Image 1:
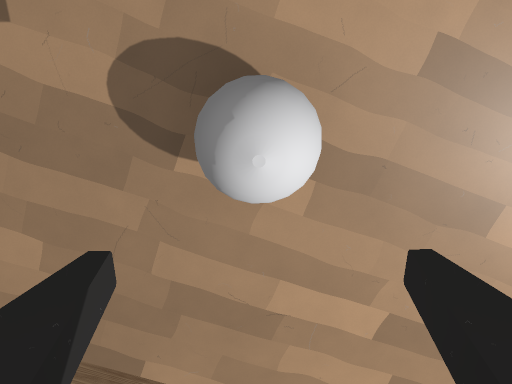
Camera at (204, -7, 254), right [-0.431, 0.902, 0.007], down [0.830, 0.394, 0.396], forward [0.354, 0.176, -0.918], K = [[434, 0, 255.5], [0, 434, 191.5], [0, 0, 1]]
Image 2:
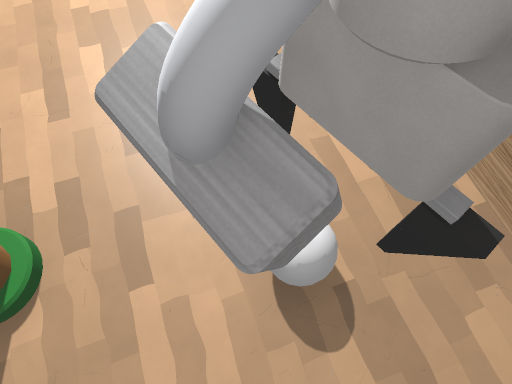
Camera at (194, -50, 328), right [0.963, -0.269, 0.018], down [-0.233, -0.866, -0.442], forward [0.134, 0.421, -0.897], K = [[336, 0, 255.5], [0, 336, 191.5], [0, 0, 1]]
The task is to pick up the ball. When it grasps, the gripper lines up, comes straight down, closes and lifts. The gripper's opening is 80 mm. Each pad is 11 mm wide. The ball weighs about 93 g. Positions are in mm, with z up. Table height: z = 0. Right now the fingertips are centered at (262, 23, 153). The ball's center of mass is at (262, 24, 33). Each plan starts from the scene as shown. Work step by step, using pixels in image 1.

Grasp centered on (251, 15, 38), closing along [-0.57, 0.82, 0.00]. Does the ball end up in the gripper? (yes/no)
Open fingertips: (174, 129) and (330, 104)
Their height above the table: 38 mm
Way in: clear.
The fingers overlap it by 28 mm from their tips.
Width at the pads: 62 mm
Once gripped, the pads press on it about 15° from head-on.
Weight: about 93 g
Center of mass: (258, 140), 14 mm horizontally from the middle of where it's gripped
The pads can hold that.
Answer: yes

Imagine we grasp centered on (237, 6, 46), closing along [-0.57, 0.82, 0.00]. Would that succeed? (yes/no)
Open fingertips: (165, 101) and (332, 73)
Their height above the table: 46 mm
Way in: clear.
The fingers overlap it by 10 mm from their tips.
They meet a corner or a slope.
That's too steep for friction to hold.
Answer: no

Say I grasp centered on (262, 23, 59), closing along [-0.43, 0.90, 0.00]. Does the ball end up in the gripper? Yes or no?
Open fingertips: (172, 156) and (341, 156)
Their height above the table: 59 mm
Way in: clear.
The fingers overlap it by 8 mm from their tips.
They meet a corner or a slope.
That's too steep for friction to hold.
Answer: No

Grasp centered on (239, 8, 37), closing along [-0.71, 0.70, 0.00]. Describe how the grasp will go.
Open fingertips: (176, 117) and (328, 62)
Their height above the table: 37 mm
Way in: clear.
The fingers overlap it by 22 mm from their tips.
They meet a corner or a slope.
That's too steep for friction to hold.
Answer: It slips out as the fingers close.
